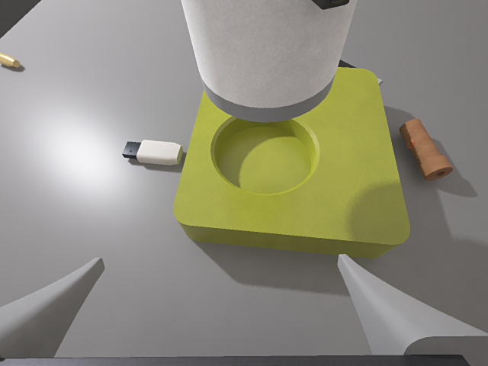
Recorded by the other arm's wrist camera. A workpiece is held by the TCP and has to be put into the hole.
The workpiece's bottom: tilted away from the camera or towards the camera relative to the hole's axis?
Away
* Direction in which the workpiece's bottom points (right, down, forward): [0.06, 0.47, 0.88]
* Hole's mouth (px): (264,147)
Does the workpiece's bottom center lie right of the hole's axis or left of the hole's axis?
Left
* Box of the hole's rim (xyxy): [213, 110, 316, 192]
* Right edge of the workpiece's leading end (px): (327,76)
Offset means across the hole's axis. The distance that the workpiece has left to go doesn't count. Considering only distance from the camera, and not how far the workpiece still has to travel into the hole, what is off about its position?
It is too close to the camera
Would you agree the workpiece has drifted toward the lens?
Yes
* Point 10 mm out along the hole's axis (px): (265,136)
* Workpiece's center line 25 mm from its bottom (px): (267,15)
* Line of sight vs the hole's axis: 38°
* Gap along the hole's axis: 53.7 mm
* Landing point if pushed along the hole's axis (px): (261,152)
